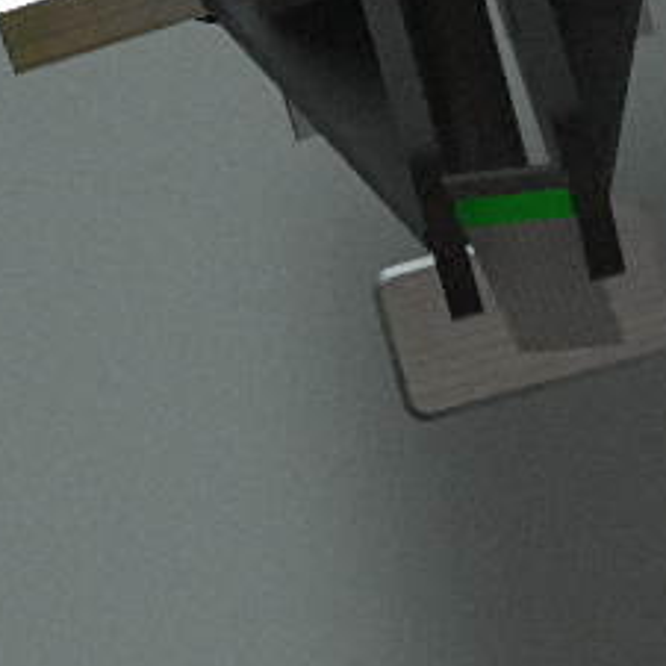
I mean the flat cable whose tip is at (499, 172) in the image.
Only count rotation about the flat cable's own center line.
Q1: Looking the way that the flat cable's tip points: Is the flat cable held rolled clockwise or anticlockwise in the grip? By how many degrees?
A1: 15° anticlockwise
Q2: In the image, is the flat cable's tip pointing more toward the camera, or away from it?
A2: Toward
